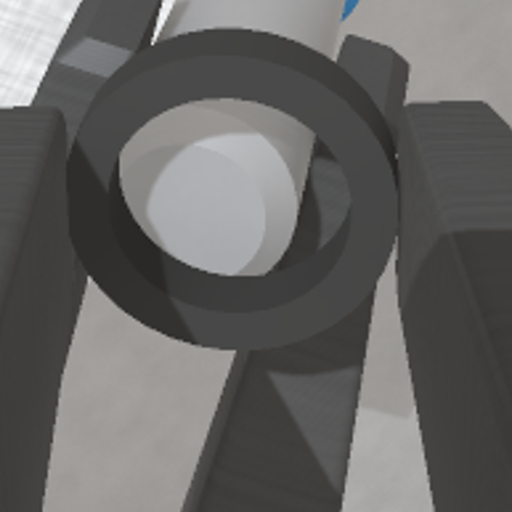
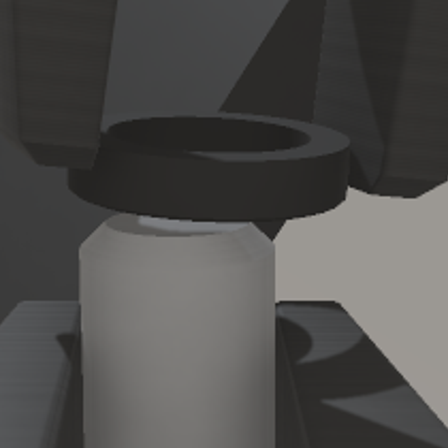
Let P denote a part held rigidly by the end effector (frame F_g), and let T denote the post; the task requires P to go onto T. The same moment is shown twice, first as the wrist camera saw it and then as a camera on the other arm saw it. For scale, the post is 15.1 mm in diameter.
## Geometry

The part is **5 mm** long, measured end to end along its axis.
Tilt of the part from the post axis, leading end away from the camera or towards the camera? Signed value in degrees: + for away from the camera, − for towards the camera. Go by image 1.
-1.9
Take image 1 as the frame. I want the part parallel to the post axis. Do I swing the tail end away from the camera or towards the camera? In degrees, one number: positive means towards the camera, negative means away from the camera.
1.9
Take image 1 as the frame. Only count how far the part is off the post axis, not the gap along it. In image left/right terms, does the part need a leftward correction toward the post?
Yes
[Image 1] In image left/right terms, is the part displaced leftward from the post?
No
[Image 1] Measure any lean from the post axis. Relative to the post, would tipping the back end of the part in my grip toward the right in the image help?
No
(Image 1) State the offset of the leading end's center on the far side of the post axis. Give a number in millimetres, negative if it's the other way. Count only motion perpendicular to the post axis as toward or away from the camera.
-5
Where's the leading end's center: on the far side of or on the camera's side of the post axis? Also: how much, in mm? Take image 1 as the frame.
5 mm to the camera's side
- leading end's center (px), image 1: (235, 174)
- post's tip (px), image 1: (187, 215)
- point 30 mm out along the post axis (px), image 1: (96, 473)
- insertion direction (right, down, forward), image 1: [0.14, -0.34, 0.93]
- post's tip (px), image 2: (177, 221)
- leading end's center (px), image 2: (206, 190)
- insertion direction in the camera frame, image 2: [0.01, 0.98, 0.18]
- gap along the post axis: 1 mm
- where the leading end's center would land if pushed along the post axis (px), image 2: (206, 208)
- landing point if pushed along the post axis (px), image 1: (238, 165)
